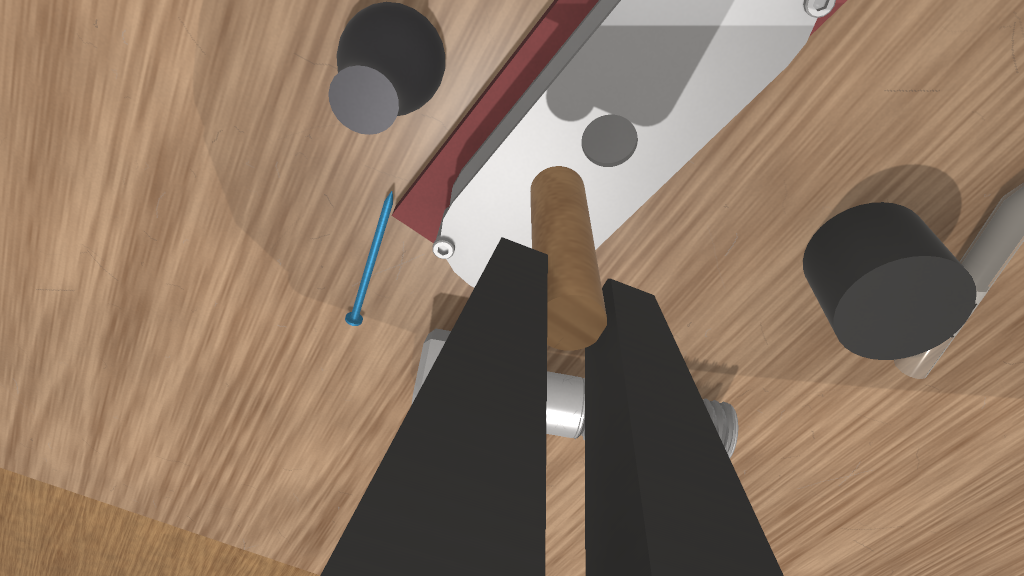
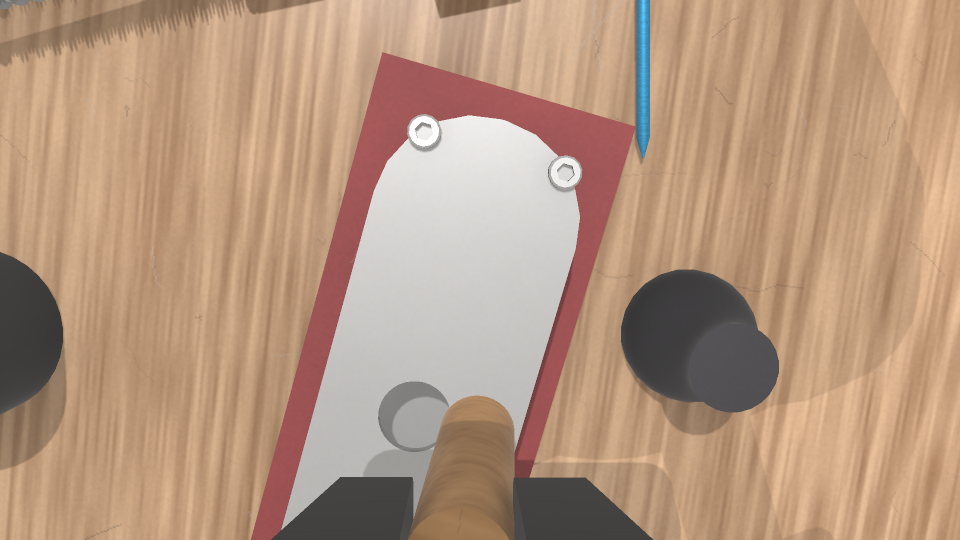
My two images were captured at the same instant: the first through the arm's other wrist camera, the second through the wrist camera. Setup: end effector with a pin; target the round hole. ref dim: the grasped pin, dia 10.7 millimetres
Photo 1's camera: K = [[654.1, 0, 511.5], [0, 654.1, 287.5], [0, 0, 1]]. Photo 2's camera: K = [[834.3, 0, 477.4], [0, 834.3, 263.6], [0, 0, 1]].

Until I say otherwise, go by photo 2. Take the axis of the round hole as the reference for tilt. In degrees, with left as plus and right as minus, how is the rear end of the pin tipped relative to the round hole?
+3°
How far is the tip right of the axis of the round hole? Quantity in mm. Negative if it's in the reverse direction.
10
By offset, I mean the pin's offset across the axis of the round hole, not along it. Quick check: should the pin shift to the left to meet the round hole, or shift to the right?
It should shift to the left.
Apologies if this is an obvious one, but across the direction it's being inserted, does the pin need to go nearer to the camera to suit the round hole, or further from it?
further
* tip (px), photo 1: (557, 190)
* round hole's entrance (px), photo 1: (609, 141)
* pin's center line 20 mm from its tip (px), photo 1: (563, 247)
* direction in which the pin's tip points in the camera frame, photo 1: [0.01, -0.60, 0.80]
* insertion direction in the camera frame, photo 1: [0.06, -0.59, 0.81]
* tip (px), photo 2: (477, 431)
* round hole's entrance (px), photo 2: (414, 416)
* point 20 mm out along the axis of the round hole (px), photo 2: (406, 455)
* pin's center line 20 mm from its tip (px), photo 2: (470, 483)
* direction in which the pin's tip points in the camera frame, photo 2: [0.04, -0.11, 0.99]
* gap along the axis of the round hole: 24 mm
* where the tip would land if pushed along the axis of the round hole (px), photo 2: (475, 389)
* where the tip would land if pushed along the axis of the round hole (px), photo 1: (558, 142)
